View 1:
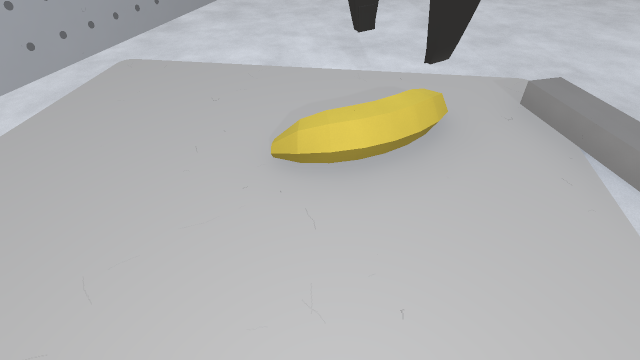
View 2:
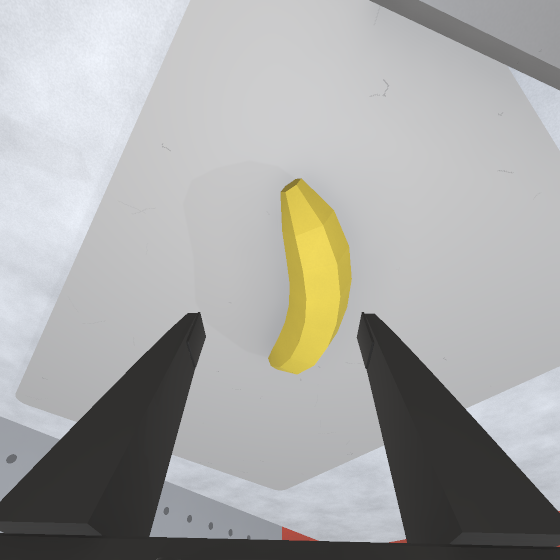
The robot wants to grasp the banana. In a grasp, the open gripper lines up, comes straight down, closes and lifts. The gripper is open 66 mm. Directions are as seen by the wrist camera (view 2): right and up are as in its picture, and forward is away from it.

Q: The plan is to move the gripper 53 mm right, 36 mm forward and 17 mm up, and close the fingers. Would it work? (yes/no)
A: no

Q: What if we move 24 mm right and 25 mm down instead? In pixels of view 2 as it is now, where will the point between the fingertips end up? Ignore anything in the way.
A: (337, 383)

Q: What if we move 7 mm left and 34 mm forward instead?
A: (267, 314)

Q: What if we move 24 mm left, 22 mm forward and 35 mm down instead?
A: (233, 386)

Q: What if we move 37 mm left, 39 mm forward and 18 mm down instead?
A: (214, 346)

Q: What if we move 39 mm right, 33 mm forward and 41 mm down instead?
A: (352, 389)

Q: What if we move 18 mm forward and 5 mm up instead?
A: (280, 308)

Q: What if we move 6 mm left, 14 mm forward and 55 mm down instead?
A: (267, 435)

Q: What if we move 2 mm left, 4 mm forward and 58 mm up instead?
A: (276, 191)
